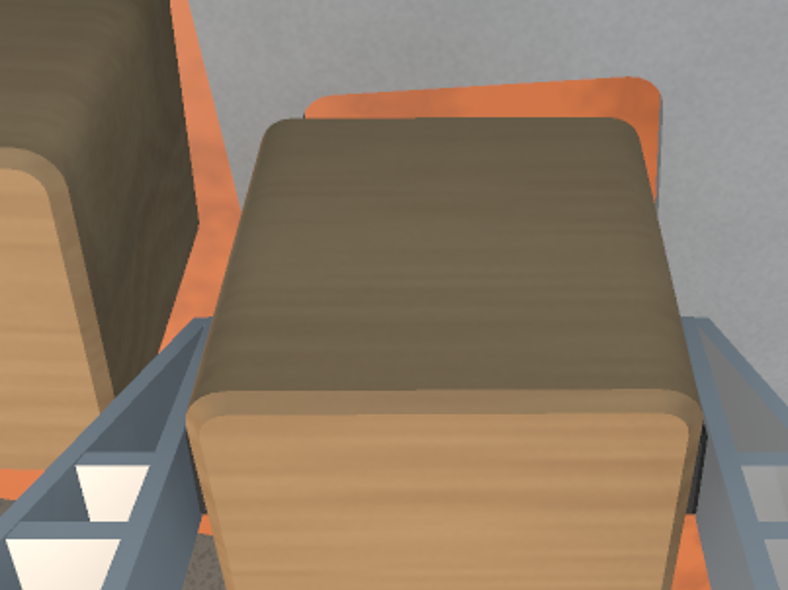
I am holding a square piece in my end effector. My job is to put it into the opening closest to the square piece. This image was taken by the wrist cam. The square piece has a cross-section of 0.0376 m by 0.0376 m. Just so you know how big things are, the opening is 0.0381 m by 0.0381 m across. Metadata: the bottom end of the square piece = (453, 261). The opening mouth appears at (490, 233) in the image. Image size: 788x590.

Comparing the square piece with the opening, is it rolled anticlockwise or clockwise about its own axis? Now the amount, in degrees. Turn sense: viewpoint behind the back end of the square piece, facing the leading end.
clockwise, 4°
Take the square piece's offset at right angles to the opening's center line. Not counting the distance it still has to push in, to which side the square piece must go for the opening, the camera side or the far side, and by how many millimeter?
To the far side, 1.0 mm.
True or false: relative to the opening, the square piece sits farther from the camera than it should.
False
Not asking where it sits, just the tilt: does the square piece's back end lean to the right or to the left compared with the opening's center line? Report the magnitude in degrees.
0°
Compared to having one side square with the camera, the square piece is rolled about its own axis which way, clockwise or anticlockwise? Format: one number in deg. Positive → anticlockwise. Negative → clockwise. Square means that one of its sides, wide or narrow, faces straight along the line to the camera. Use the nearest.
2
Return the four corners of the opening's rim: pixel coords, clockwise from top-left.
(296, 97), (664, 74), (651, 346), (348, 363)
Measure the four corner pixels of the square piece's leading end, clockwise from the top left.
(272, 122), (628, 121), (603, 377), (307, 378)
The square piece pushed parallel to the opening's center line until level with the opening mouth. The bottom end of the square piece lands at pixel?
(454, 226)
